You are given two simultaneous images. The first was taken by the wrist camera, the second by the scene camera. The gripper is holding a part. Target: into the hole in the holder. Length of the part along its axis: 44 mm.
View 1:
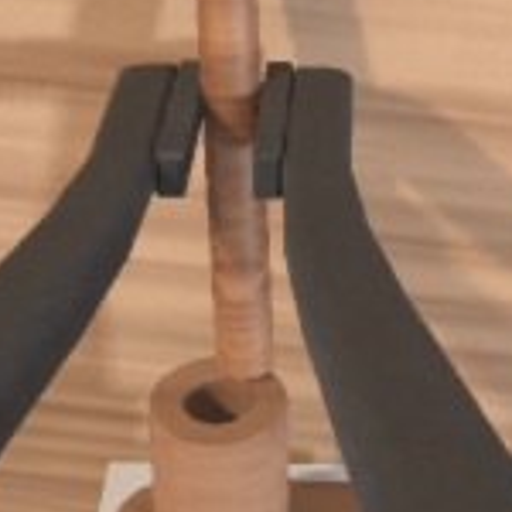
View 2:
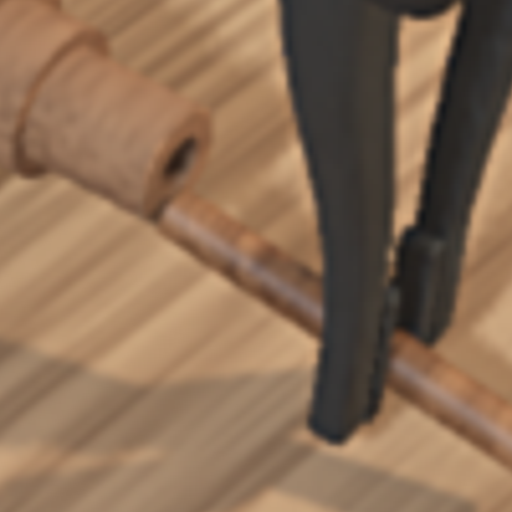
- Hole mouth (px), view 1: (218, 399)
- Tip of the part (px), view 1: (245, 367)
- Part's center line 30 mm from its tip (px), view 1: (229, 53)
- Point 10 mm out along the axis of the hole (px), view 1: (215, 309)
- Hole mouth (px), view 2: (179, 166)
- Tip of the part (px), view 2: (170, 208)
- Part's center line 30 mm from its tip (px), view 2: (423, 379)
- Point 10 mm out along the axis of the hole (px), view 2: (263, 211)
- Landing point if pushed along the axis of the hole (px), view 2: (164, 205)
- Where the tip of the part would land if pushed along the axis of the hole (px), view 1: (245, 372)
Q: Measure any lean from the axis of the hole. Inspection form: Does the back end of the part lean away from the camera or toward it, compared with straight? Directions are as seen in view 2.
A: The back end leans 11.3° away from the camera.
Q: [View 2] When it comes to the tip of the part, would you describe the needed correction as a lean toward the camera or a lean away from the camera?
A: Away
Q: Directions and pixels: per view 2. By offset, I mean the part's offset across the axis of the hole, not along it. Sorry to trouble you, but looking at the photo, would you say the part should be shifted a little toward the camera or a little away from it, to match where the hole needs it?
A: toward
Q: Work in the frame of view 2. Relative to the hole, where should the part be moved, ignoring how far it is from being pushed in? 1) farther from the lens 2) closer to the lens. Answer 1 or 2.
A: 2
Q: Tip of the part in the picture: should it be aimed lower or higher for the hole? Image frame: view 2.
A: lower
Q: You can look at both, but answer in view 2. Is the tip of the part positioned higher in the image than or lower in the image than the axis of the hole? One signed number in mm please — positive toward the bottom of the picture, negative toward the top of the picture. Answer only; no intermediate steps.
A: 4.0
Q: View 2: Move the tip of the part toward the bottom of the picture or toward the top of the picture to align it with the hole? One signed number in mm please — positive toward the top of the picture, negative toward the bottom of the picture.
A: 4.0
